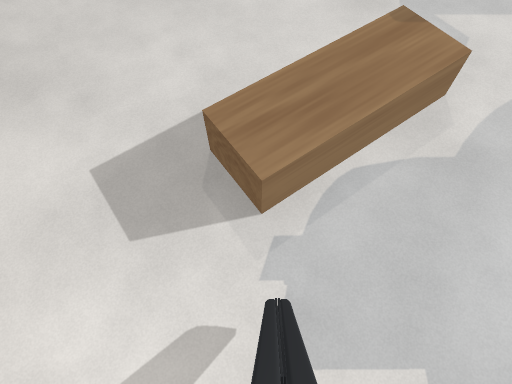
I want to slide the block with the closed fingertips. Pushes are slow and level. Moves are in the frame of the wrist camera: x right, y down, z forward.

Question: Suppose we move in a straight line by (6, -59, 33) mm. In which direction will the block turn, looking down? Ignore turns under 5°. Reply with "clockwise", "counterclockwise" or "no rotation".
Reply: clockwise

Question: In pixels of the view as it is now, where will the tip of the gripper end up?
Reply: (287, 128)

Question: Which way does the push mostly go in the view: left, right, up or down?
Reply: up

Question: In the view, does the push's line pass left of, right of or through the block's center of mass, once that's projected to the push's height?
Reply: Left of it
